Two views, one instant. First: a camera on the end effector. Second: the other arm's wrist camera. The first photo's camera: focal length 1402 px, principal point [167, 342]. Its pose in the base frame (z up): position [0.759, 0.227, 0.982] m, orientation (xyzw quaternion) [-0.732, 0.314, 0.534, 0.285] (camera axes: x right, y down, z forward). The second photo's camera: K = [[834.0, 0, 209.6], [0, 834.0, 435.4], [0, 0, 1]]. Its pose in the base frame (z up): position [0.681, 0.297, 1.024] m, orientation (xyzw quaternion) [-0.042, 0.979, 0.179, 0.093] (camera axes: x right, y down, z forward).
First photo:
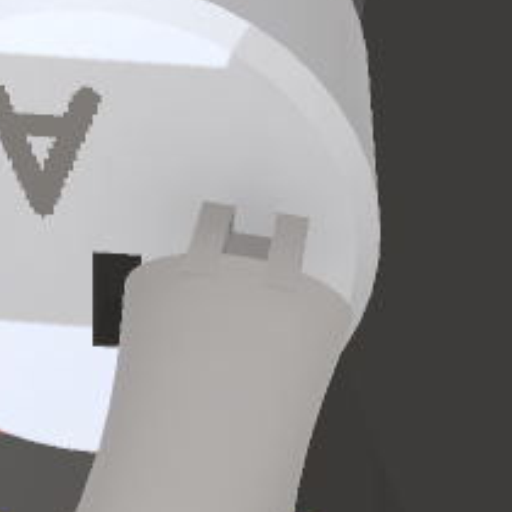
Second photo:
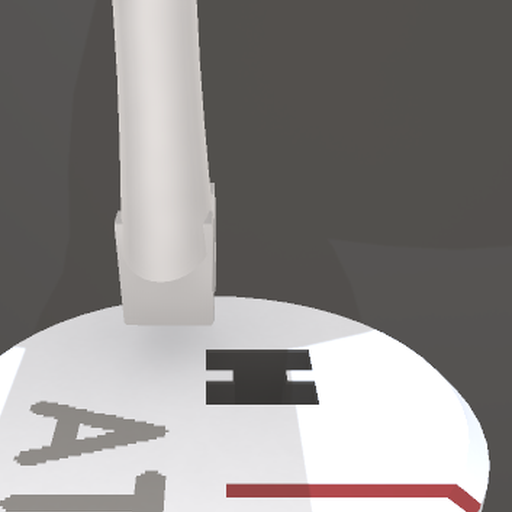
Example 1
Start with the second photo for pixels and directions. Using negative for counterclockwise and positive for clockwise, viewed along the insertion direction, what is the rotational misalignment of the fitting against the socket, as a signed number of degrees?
+2°
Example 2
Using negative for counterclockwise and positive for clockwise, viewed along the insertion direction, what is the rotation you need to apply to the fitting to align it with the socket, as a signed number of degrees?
-2°
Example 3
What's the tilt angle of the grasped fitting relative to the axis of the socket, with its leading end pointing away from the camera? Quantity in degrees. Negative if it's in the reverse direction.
6
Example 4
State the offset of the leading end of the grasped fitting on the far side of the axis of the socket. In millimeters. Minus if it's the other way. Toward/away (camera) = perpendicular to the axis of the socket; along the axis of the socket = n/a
8.0
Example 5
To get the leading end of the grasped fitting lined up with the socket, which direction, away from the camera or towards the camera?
towards
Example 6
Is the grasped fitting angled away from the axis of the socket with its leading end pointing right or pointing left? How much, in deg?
right, 1°
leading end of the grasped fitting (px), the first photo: [251, 252]
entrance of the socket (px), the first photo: [150, 304]
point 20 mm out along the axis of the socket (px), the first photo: [126, 461]
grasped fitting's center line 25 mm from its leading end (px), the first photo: [200, 454]
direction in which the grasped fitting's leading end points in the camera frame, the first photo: [0.18, -0.58, 0.80]
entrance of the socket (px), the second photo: [259, 375]
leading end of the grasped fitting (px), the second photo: [172, 303]
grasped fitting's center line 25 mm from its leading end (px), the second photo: [156, 23]
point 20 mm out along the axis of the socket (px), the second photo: [268, 152]
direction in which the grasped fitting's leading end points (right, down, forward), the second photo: [0.02, 0.76, 0.65]
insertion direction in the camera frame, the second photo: [0.00, 0.82, 0.57]
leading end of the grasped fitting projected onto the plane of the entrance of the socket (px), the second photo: [173, 334]
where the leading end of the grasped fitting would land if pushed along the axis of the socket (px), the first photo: [252, 229]
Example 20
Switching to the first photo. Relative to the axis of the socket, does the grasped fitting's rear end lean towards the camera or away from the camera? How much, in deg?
towards, 1°
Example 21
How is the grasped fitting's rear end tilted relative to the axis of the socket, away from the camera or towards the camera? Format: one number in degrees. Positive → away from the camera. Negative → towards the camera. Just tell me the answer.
-1
